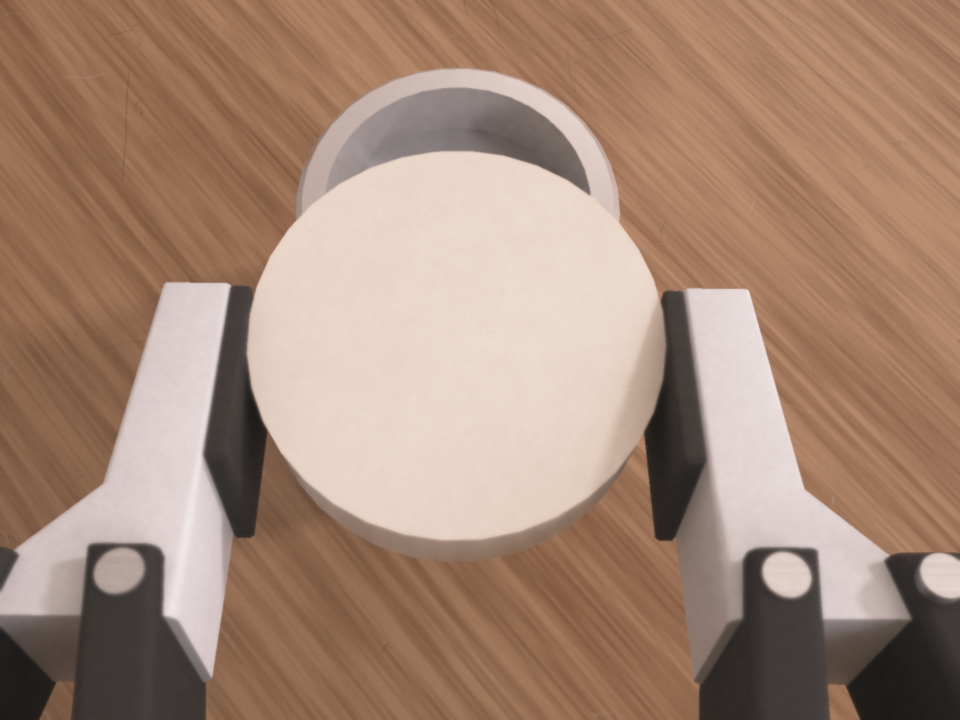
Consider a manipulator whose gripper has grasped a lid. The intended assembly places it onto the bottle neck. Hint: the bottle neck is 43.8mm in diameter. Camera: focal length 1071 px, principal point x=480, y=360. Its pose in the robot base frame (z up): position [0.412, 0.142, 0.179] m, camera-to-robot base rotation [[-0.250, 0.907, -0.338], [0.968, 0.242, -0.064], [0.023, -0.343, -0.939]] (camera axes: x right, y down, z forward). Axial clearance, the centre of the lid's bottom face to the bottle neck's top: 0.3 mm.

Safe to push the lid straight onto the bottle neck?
No. Shift the lid 24.6 mm further from the camera. Then push it straight on.
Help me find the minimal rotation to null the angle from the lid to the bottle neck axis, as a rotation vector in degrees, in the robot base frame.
[0, 0, 0]
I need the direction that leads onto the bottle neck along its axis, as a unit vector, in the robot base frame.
[0.00, 0.00, -1.00]
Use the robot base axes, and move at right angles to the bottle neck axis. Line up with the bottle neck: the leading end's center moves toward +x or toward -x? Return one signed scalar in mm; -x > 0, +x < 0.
23.8
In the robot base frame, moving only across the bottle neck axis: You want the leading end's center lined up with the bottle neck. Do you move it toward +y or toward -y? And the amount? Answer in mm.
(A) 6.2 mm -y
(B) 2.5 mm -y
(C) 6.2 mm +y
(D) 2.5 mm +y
A
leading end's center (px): x=457, y=373
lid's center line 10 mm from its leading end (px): x=457, y=344
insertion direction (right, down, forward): [-0.02, 0.34, 0.94]
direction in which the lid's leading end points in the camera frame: [-0.02, 0.35, 0.94]
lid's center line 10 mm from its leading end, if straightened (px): x=457, y=344
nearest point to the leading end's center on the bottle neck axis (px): x=458, y=199
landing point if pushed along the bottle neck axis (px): x=457, y=374
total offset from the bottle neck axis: 24.6 mm
